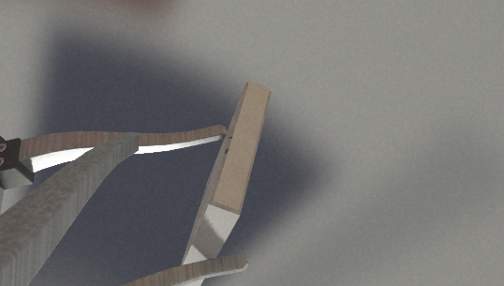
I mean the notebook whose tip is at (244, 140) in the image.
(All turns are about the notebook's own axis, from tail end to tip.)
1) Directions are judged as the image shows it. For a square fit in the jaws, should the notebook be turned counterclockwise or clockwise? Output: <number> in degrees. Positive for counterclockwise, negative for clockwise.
23
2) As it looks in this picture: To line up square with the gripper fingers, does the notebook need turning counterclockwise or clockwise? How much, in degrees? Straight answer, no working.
counterclockwise, 23°
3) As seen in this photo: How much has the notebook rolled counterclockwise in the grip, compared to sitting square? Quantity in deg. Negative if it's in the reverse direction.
-23
